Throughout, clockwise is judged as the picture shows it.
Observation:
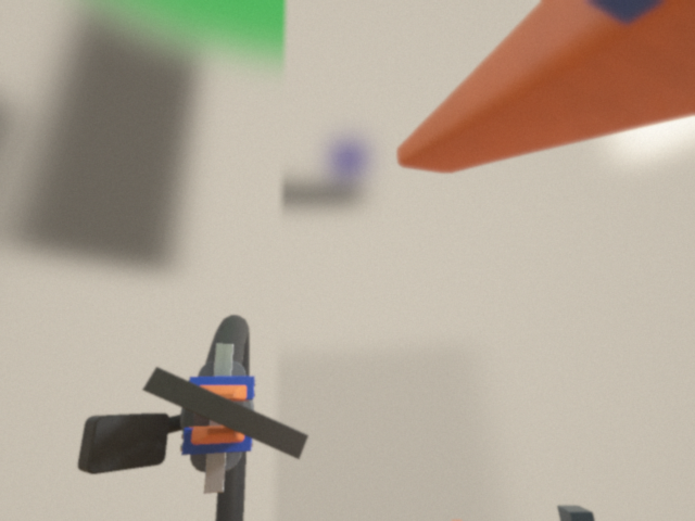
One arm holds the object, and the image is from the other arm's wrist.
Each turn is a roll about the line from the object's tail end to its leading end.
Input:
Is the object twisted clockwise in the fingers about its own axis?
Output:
Yes
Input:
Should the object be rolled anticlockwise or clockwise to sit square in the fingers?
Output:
Anticlockwise
